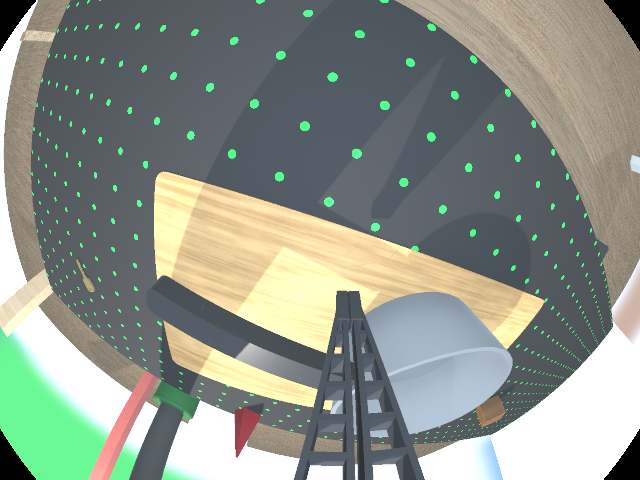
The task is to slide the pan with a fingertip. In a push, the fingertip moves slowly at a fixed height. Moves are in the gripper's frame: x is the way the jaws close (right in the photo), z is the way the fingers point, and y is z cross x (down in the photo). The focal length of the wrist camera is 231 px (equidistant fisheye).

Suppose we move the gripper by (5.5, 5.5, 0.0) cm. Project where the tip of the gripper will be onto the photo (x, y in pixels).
(417, 353)

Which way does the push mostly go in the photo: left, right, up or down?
right

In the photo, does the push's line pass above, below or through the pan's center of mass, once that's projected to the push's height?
Above it

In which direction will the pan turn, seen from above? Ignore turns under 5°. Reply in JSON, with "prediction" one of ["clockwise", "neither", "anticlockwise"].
{"prediction": "clockwise"}
